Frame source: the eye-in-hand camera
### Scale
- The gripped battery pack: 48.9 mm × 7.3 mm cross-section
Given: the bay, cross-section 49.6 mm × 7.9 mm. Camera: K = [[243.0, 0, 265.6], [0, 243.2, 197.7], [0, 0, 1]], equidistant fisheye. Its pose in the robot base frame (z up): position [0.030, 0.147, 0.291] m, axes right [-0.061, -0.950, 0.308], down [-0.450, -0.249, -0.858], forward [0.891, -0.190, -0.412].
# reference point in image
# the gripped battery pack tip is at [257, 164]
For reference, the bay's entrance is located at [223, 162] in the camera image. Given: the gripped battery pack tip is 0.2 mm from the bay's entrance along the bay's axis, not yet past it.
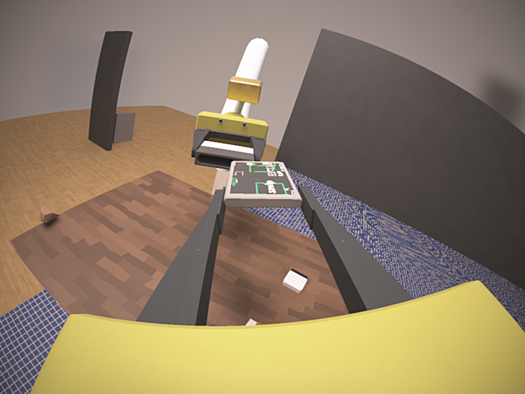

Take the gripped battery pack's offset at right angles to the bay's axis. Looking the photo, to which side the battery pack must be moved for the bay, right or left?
Left
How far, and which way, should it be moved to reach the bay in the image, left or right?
31.2 mm left
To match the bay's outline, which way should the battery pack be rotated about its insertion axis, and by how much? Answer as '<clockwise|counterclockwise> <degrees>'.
clockwise 9
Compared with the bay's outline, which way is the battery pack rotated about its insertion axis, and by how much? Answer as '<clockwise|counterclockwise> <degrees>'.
counterclockwise 9
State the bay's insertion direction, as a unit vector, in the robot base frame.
[1.00, 0.00, -0.05]
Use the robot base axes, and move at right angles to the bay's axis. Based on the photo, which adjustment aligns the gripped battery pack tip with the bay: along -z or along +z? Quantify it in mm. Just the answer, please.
-z, 6.2 mm
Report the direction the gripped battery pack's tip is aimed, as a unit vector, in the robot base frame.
[1.00, 0.00, -0.05]
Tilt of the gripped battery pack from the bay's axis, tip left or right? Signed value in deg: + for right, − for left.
0
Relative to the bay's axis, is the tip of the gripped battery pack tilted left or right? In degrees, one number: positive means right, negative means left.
0
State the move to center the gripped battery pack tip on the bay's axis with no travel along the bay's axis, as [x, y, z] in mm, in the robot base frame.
[-0.3, 30.6, -6.2]
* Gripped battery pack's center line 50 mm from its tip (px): [260, 184]
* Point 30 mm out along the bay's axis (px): [220, 172]
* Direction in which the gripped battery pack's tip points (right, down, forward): [-0.08, -0.41, 0.91]
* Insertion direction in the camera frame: [-0.08, -0.41, 0.91]
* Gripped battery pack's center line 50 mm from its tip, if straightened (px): [260, 184]
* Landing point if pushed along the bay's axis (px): [257, 164]
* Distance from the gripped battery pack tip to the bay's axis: 31.2 mm
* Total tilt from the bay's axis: 0°
